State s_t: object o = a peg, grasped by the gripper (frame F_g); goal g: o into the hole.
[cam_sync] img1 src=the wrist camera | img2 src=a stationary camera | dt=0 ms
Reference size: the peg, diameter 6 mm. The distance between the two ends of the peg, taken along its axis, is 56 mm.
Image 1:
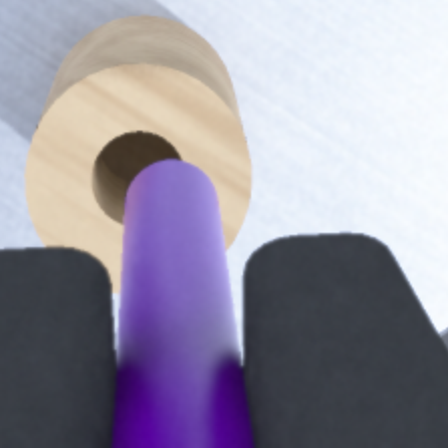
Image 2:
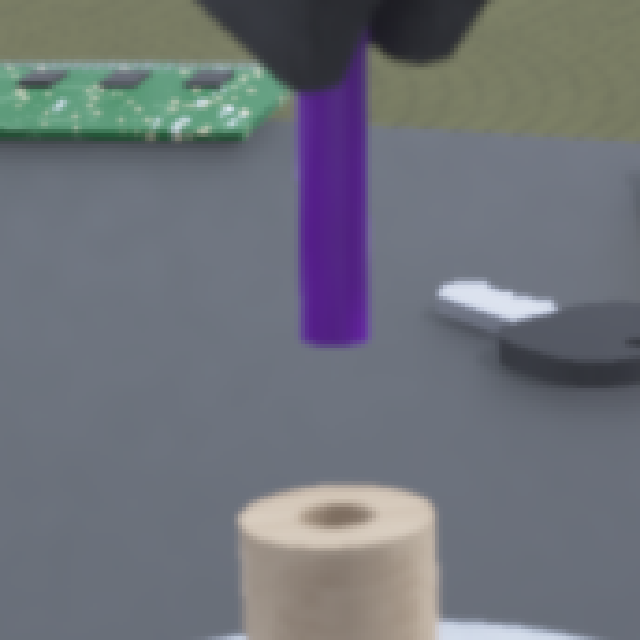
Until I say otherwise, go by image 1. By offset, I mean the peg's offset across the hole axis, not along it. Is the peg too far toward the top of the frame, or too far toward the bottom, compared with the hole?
Too far toward the top
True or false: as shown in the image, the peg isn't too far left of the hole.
True
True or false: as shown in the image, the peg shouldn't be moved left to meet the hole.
False
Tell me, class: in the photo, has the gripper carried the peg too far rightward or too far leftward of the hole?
It has carried it too far rightward.
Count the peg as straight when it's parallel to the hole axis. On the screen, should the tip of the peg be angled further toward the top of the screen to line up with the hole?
No
